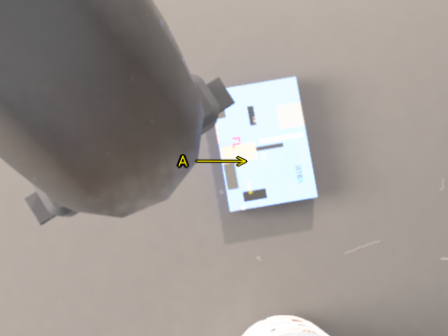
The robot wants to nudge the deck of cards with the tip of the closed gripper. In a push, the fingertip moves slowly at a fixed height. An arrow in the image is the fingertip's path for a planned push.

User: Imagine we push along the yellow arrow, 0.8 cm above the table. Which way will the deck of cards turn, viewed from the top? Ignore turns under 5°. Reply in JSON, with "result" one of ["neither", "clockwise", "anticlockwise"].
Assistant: {"result": "anticlockwise"}
